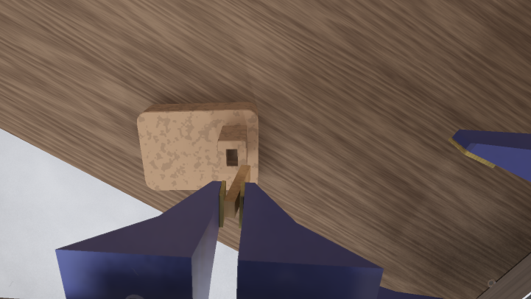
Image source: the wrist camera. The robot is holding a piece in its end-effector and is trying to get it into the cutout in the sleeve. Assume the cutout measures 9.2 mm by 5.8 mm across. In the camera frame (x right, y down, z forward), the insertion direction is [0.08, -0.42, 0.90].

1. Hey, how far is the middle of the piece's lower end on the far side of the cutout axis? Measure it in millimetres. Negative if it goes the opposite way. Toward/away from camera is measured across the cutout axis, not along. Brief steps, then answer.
Tip at (245, 172), cutout at (231, 157)
Gap along the axis ≈ 6.9 mm
Pushed straight in, it lands at (246, 167)
Its miss has a component of 7.5 px away from the camera
Scale that way ≈ 1.84 px/mm
Offset = 7.5 / 1.84 = 4.1 mm
Answer: 4.1
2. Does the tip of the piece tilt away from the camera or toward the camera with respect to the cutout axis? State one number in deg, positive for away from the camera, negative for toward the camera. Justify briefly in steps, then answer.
Tip at (245, 172)
30 mm back along its center line: (231, 204)
If it were straight, that would be at (243, 199)
The difference has a component of 6.8 px away from the camera
At about 2.11 px/mm, that's 6.8 / 2.11 = 3.2 mm
Its rear end leans asin(3.2 / 30) = 6° that way, so its tip points toward the camera
Answer: -6
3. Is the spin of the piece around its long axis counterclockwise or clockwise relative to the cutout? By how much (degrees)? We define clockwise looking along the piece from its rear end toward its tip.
3° clockwise
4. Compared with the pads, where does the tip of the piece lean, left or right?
Right
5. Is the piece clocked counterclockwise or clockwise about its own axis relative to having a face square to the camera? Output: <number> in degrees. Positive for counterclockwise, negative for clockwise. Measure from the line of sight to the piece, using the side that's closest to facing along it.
20
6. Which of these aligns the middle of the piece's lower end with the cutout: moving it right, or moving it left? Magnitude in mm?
7.8 mm left
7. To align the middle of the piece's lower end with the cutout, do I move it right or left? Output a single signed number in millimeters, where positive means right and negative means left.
-7.8
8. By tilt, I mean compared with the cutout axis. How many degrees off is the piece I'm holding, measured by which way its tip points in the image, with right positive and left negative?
9°
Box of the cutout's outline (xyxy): [225, 149, 237, 166]
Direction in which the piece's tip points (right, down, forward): [0.25, -0.49, 0.84]
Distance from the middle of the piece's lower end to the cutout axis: 8.8 mm
